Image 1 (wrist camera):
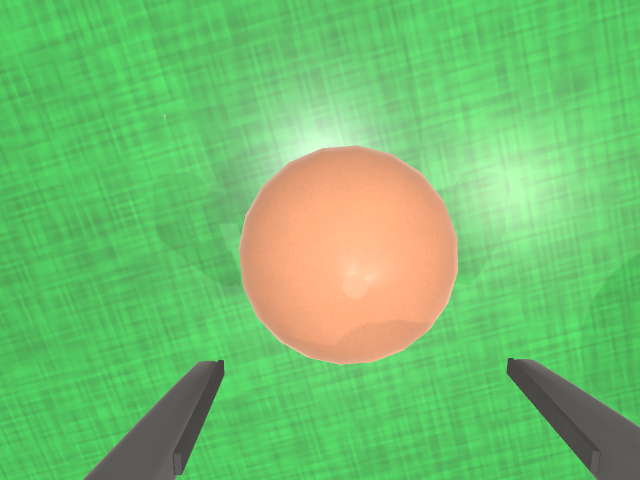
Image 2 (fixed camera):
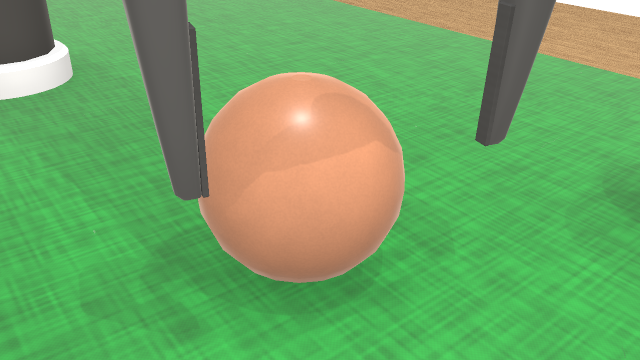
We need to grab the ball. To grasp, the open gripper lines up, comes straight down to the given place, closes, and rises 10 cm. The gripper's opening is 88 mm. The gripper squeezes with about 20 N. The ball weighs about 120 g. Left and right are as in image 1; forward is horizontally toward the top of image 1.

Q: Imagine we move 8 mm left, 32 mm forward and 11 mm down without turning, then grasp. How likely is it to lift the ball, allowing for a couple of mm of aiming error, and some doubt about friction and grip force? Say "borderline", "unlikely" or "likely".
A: likely
